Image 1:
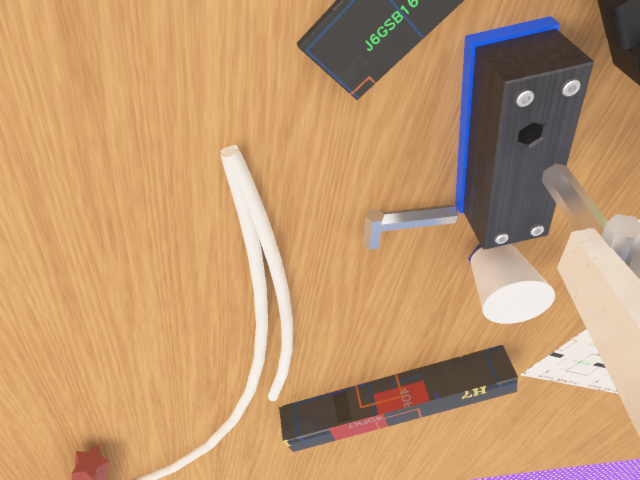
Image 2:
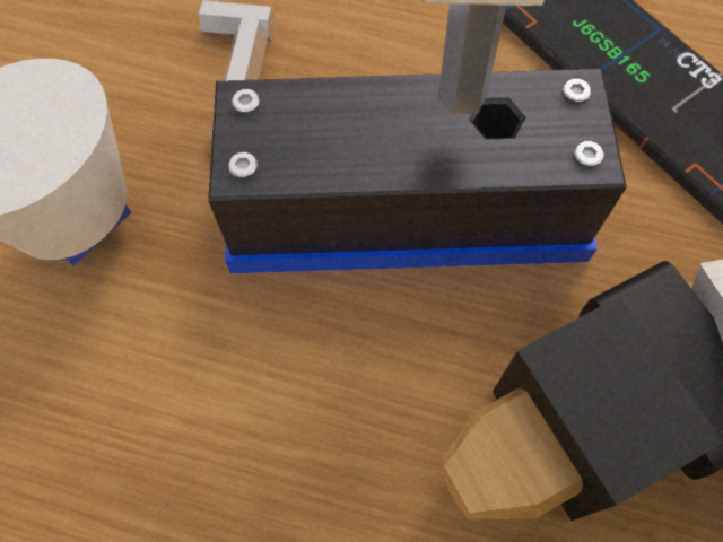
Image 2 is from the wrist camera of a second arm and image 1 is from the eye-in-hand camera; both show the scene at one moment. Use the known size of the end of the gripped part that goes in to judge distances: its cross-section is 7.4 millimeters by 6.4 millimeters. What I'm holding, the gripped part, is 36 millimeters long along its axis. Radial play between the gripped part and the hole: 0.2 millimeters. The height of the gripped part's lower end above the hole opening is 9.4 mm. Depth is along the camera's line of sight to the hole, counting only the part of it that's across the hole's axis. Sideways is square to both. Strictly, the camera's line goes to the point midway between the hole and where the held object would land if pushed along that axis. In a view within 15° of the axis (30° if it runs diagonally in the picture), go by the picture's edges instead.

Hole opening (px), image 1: [531, 135]
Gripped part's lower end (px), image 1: [553, 172]
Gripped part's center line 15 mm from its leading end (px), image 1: [578, 209]
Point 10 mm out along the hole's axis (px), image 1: [548, 156]
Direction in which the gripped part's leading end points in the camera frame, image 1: [-0.12, -0.72, 0.68]
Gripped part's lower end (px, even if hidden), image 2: [462, 98]
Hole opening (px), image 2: [497, 118]
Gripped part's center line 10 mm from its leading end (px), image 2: [470, 50]
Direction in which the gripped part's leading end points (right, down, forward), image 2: [0.02, 0.44, 0.90]
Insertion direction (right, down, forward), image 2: [0.01, 0.41, 0.91]
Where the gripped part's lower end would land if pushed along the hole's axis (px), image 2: [455, 134]
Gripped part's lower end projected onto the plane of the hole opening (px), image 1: [538, 152]
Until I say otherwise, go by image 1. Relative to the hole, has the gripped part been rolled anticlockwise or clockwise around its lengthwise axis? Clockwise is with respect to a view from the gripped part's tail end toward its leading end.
Anticlockwise
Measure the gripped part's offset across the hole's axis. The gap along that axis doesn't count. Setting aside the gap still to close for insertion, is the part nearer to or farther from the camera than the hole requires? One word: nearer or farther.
farther
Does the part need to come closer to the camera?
Yes.
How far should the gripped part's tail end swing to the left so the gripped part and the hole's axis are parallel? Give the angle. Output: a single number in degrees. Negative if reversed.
-2
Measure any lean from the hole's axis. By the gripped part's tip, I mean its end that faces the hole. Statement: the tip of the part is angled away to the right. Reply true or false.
true
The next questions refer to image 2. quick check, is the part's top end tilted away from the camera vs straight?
yes
